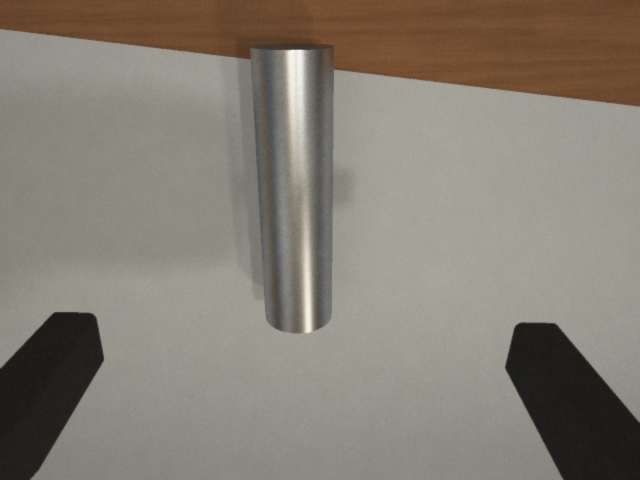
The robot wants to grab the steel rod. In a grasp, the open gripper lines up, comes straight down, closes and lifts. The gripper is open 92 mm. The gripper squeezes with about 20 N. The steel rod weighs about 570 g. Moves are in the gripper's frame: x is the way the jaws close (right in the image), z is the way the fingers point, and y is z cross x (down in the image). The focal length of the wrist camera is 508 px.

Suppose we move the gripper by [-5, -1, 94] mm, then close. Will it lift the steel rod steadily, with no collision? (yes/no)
yes
